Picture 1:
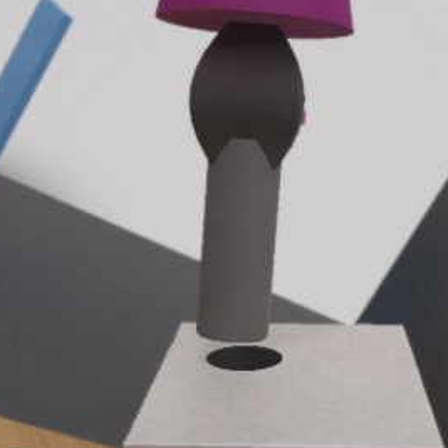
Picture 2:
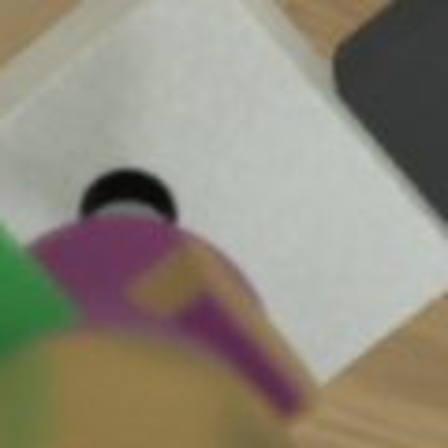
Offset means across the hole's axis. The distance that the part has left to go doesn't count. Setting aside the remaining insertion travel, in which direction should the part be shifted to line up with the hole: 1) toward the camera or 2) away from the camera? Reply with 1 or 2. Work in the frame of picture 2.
1
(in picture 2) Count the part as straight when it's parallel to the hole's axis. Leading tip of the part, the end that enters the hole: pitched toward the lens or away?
Away
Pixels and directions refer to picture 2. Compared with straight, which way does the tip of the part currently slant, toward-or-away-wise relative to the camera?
Away from the camera
